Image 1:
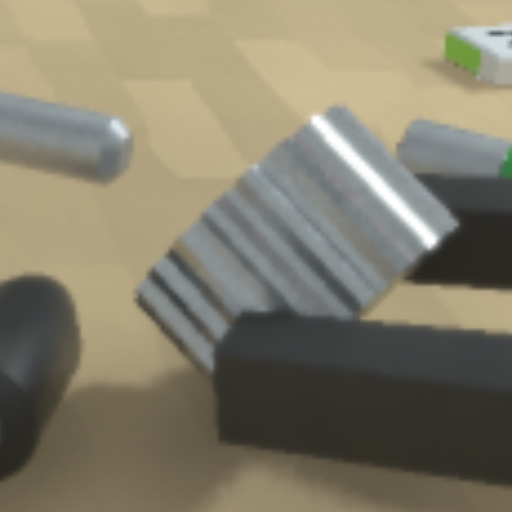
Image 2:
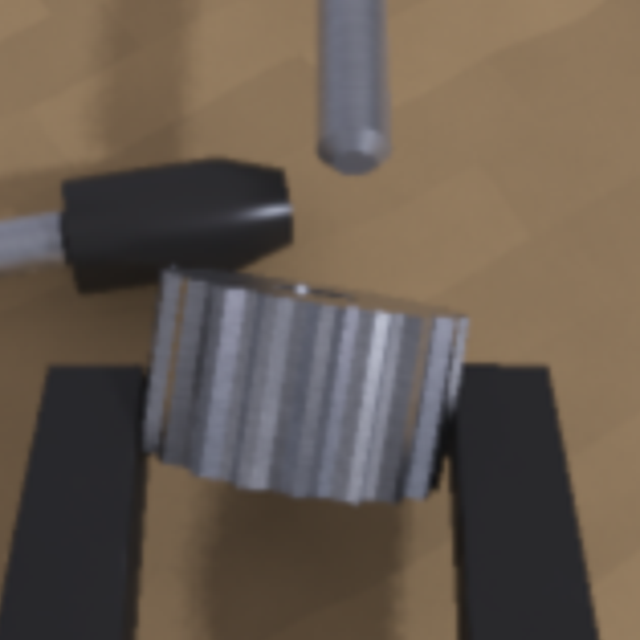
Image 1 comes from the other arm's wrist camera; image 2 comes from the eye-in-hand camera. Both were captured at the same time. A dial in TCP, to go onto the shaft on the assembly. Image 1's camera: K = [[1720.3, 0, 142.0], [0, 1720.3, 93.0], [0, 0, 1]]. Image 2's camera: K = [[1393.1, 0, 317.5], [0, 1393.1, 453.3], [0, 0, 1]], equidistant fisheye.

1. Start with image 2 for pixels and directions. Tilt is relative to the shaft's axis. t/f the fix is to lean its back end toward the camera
true
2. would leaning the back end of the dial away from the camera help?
no
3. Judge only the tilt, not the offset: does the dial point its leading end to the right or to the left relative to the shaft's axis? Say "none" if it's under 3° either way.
right
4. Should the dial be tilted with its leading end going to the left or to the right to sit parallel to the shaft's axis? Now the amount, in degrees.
9.3° left
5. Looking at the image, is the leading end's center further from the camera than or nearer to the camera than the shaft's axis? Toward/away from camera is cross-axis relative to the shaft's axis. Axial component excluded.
further
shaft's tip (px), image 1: (126, 154)
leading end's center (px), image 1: (239, 203)
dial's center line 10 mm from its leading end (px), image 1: (308, 276)
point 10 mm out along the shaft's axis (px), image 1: (216, 174)
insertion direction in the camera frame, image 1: [-0.93, -0.19, 0.31]
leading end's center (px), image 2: (315, 291)
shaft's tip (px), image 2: (354, 163)
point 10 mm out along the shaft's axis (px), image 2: (355, 251)
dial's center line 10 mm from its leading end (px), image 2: (299, 397)
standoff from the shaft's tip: 13.9 mm
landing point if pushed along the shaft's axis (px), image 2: (315, 168)
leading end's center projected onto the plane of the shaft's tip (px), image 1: (112, 174)
